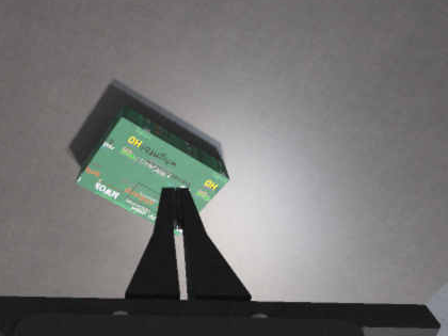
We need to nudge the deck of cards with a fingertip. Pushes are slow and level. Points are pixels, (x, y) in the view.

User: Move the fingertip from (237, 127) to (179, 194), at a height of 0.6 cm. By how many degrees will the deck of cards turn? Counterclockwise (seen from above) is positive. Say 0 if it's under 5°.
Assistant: -36
